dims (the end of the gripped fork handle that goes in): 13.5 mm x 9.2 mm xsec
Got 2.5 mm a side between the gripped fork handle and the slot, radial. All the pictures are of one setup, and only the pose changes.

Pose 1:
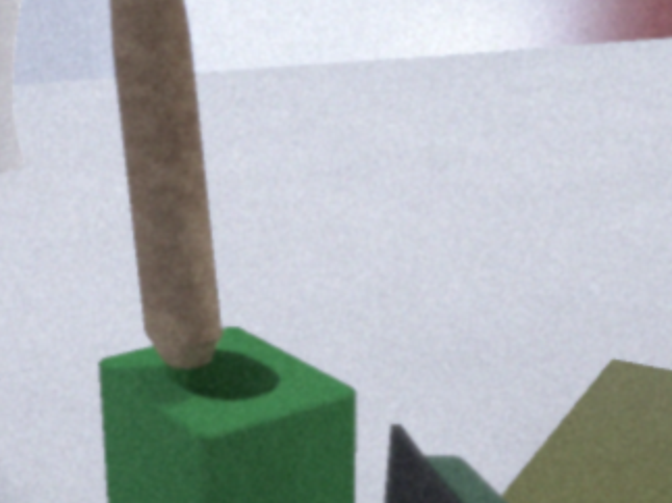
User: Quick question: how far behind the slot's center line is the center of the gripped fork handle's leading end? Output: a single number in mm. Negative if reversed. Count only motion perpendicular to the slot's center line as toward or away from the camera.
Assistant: -3
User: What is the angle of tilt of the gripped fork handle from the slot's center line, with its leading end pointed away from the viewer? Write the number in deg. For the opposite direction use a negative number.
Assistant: -7
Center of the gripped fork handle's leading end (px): (185, 359)
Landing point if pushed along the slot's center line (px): (186, 382)
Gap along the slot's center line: 4 mm

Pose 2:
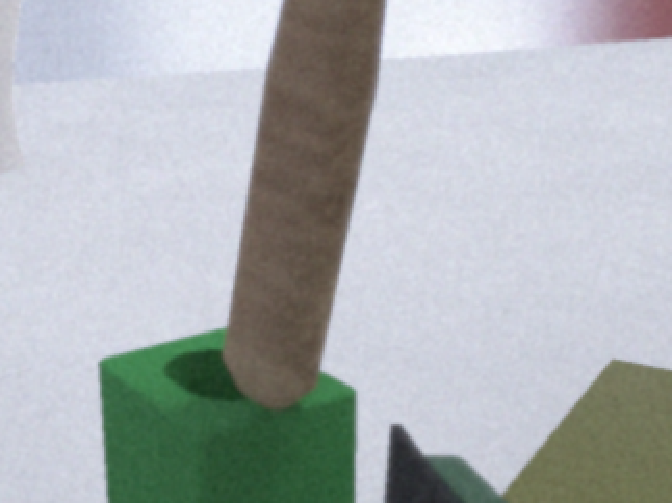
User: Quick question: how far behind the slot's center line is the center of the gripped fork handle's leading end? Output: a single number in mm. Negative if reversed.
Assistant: -8
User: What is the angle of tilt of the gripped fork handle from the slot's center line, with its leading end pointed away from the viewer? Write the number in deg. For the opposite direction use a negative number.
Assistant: 10
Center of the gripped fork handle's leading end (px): (265, 391)
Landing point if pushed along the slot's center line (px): (265, 399)
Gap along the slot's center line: 1 mm

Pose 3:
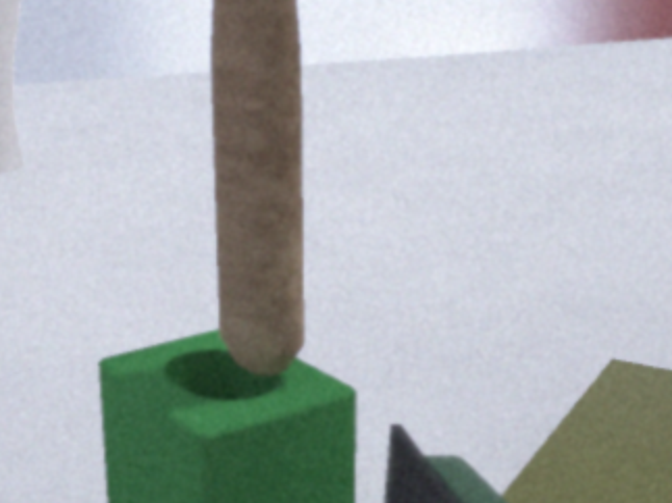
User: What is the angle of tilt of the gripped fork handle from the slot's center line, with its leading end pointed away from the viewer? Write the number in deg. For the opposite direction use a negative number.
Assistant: 0
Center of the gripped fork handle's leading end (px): (261, 363)
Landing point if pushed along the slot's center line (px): (261, 373)
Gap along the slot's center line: 1 mm

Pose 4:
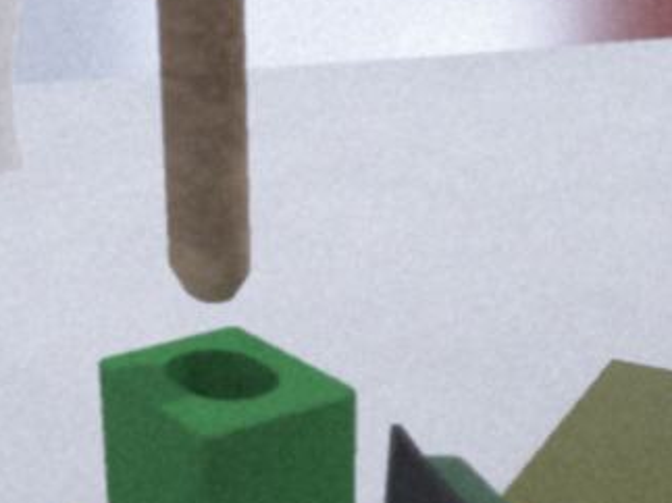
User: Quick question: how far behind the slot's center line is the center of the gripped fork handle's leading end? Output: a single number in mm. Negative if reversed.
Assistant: 0
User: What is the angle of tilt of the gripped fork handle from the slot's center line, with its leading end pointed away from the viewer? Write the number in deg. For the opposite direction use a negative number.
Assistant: 2
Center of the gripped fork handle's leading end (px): (209, 293)
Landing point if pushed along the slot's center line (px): (212, 372)
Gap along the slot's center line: 12 mm

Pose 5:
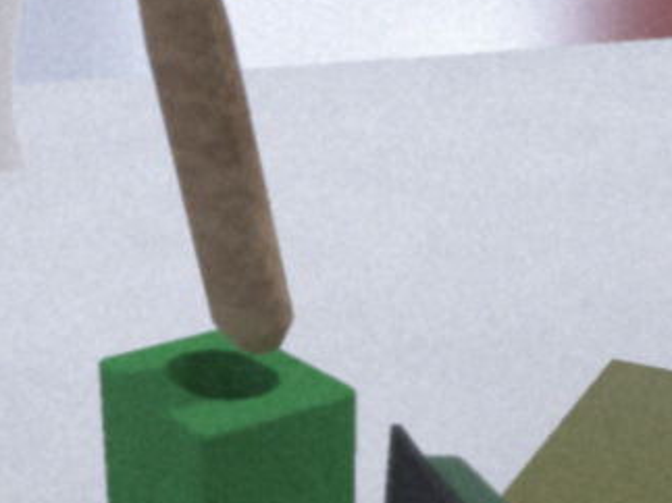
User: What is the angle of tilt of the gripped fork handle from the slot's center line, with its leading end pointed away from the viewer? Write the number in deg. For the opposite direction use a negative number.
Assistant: 5
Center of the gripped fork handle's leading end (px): (257, 342)
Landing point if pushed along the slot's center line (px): (258, 371)
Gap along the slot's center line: 5 mm

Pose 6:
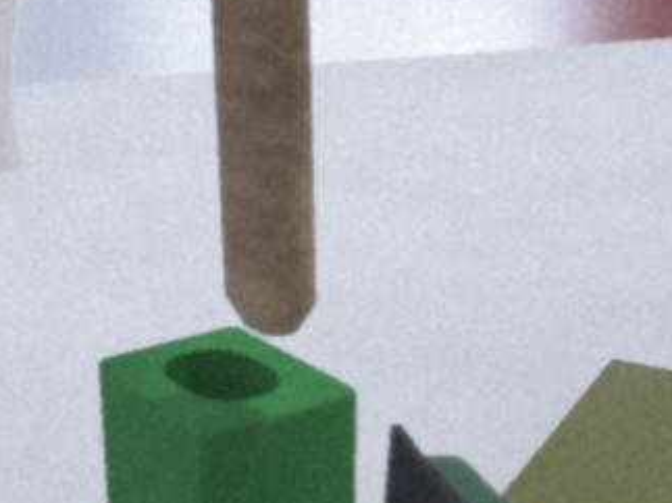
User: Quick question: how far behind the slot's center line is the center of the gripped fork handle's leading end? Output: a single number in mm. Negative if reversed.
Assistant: -9
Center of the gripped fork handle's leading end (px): (270, 325)
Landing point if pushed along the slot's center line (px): (272, 401)
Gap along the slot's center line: 11 mm
